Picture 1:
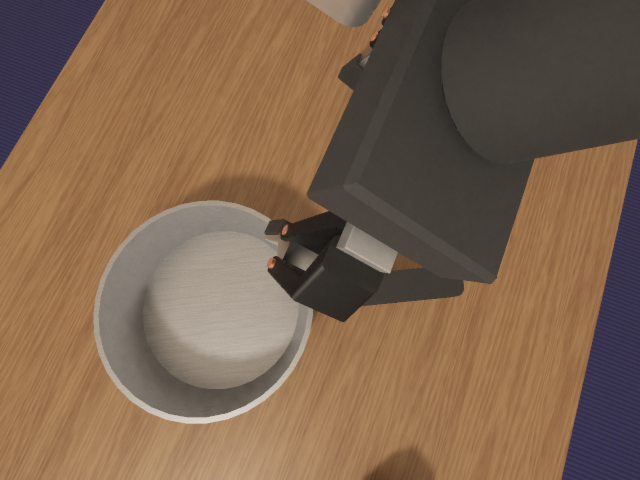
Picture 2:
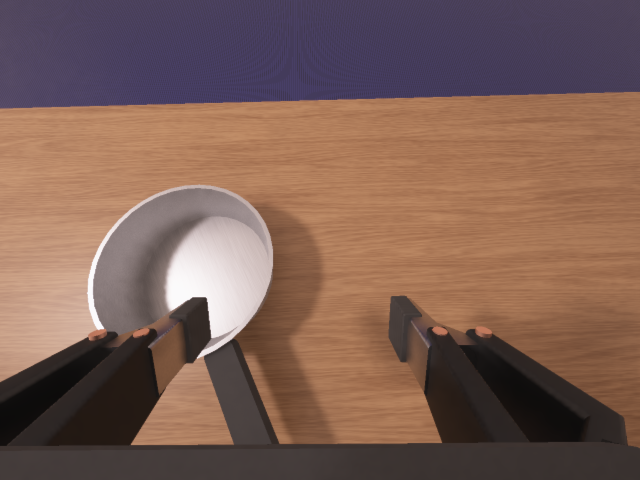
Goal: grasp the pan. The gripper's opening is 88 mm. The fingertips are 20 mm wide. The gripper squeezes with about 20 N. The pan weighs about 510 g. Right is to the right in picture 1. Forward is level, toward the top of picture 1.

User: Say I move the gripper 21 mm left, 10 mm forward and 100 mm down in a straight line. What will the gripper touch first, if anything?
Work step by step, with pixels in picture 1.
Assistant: Path of the gripper's tip: (322, 157) to (295, 199)
Height above the table: 111 mm to 11 mm
After 61 mm, a finger hits the pan at (291, 249).
Answer: The pan
